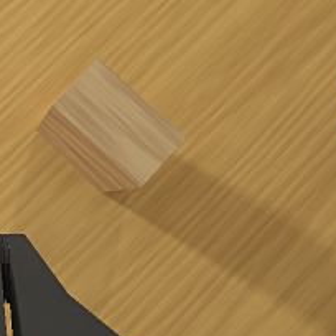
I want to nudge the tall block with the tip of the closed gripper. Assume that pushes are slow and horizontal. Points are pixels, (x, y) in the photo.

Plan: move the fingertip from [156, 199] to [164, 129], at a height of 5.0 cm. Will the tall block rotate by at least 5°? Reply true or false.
true
